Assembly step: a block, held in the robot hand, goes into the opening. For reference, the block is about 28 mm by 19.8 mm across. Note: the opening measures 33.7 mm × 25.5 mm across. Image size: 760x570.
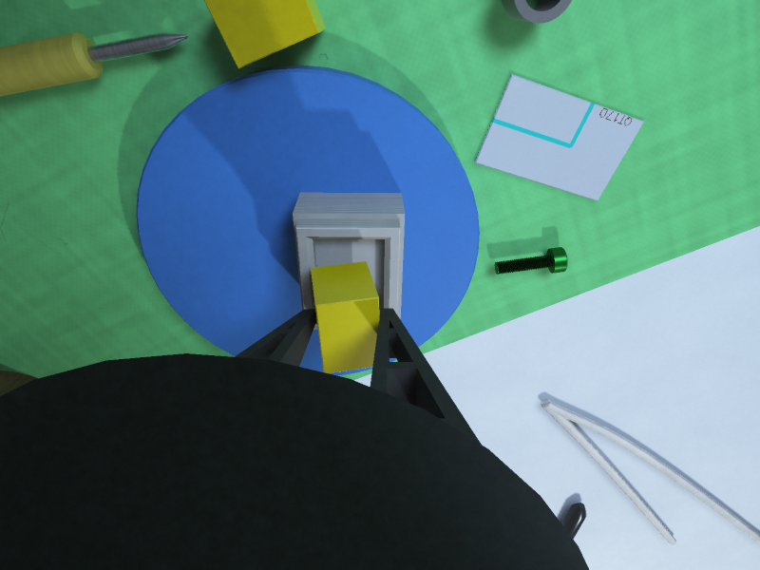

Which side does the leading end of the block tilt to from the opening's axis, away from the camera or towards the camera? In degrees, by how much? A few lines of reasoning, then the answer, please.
Leading end at (341, 297)
20 mm back along its center line: (348, 328)
If it were straight, that would be at (338, 330)
The difference has a component of 2.0 px towards the camera
At about 2.38 px/mm, that's 2.0 / 2.38 = 0.8 mm
Its rear end leans asin(0.8 / 20) = 2° that way, so its leading end points away from the camera
Final answer: Away, 2°

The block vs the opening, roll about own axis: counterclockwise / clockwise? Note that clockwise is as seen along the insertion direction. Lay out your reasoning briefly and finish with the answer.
Across its leading end, its midline runs from (314, 300) to (367, 294)
Matched to the opening, that would run from (314, 299) to (367, 294)
So it's rolled about 2° counterclockwise
Final answer: Counterclockwise

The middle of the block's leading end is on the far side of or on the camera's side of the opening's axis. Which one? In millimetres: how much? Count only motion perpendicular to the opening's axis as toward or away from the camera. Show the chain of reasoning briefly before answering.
Leading end at (341, 297), opening at (349, 282)
Gap along the axis ≈ 2.9 mm
Pushed straight in, it lands at (341, 293)
Its miss has a component of 10.8 px away from the camera
Scale that way ≈ 2.26 px/mm
Offset = 10.8 / 2.26 = 4.8 mm
Final answer: Far side, 4.8 mm

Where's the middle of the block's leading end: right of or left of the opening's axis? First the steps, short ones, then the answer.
Leading end at (341, 297), opening at (349, 282)
Gap along the axis ≈ 2.9 mm
Pushed straight in, it lands at (341, 293)
Its miss has a component of 7.1 px left
Scale that way ≈ 2.69 px/mm
Offset = 7.1 / 2.69 = 2.6 mm
Final answer: Left

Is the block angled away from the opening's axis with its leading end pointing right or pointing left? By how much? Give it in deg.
Left, 10°

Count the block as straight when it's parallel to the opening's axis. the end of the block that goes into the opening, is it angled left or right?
left
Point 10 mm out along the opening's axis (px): (348, 297)
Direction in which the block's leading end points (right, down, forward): [-0.20, -0.51, 0.84]
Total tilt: 10°
